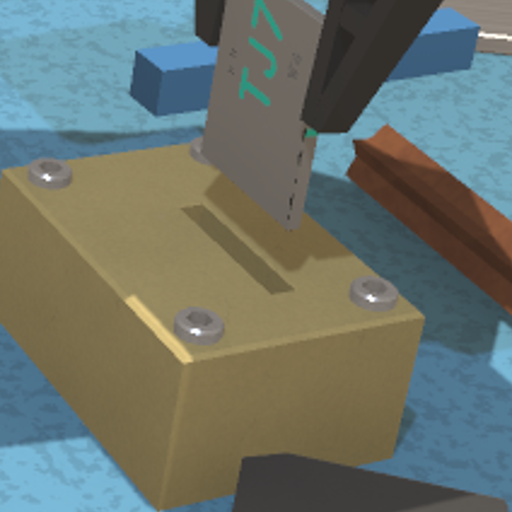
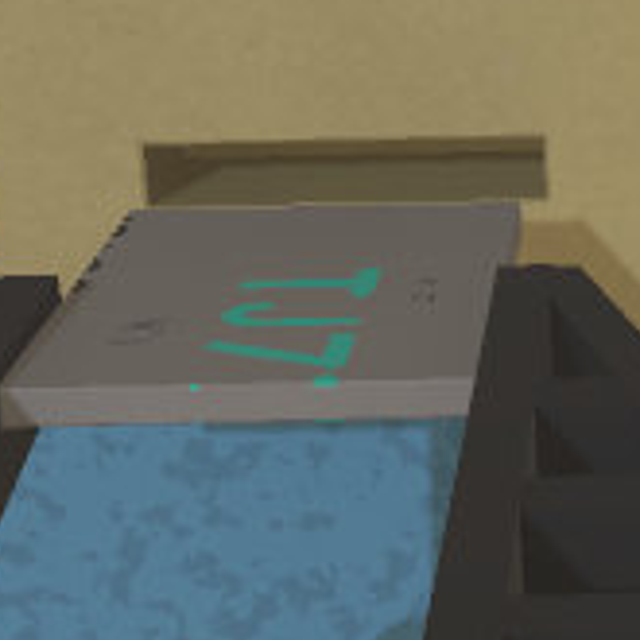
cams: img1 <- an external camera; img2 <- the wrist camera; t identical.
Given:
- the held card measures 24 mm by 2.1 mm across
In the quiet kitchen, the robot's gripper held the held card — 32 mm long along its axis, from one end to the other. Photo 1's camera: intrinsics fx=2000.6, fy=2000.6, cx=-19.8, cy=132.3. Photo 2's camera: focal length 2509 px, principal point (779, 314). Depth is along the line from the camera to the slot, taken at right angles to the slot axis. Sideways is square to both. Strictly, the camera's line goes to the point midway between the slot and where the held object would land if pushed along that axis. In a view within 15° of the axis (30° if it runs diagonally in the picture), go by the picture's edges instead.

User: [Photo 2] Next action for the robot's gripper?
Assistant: It's lined up and straight, so slide it straight in.

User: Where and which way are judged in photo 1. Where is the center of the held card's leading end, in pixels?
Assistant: (248, 190)

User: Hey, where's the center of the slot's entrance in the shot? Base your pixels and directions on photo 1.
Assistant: (236, 246)

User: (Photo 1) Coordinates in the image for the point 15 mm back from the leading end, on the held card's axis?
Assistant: (264, 99)

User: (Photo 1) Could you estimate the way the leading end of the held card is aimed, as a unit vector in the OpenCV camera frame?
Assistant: [-0.10, 0.89, 0.45]

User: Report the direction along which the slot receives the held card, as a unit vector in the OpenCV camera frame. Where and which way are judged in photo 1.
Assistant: [-0.10, 0.89, 0.45]

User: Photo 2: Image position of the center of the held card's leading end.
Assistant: (327, 221)

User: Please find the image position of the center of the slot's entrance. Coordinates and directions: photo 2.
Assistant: (345, 173)

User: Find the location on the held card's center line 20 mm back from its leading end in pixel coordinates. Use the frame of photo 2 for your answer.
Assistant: (276, 326)

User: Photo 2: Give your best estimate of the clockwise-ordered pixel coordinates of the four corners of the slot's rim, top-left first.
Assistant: (141, 146), (543, 138), (546, 200), (148, 208)

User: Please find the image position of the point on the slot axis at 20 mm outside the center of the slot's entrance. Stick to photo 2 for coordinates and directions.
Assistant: (300, 266)

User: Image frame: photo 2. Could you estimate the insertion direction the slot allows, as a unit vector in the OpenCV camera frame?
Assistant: [-0.03, -0.32, 0.95]

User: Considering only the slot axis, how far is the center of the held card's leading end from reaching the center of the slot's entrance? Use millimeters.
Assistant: 9.3 mm

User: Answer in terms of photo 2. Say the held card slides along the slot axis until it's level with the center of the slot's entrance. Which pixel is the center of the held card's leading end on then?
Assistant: (347, 180)

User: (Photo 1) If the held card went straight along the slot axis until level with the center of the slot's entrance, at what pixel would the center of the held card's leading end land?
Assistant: (238, 245)

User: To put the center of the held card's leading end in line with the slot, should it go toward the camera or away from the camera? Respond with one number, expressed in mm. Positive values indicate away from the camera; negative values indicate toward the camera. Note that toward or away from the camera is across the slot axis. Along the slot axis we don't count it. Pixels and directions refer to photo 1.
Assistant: -0.3
